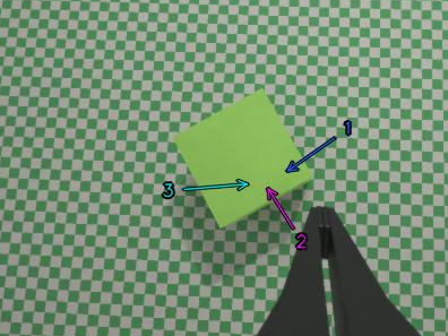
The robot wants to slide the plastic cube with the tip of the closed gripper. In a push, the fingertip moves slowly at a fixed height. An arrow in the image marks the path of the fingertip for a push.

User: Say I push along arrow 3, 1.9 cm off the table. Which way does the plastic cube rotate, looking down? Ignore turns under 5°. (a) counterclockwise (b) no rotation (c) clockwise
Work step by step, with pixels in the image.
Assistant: The push goes from (183, 189) to (247, 184).
In the image, it goes mostly right.
The center of mass is at (249, 162).
The push's line passes below the center of mass.
Pushing right, below the center of mass, turns it counterclockwise.
Answer: a
